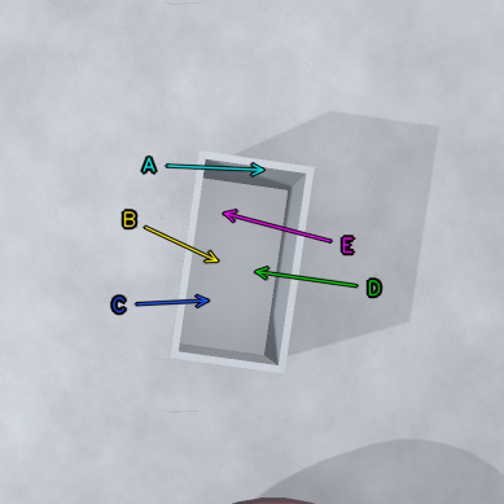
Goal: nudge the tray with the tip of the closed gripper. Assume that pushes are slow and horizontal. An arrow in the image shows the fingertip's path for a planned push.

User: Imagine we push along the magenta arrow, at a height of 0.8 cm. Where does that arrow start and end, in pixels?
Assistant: From (330, 241) to (224, 213)

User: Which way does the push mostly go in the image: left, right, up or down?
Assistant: left

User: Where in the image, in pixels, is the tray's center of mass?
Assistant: (236, 265)

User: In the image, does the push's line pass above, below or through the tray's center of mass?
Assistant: Above it

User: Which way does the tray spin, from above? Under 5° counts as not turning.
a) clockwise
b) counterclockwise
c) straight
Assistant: b
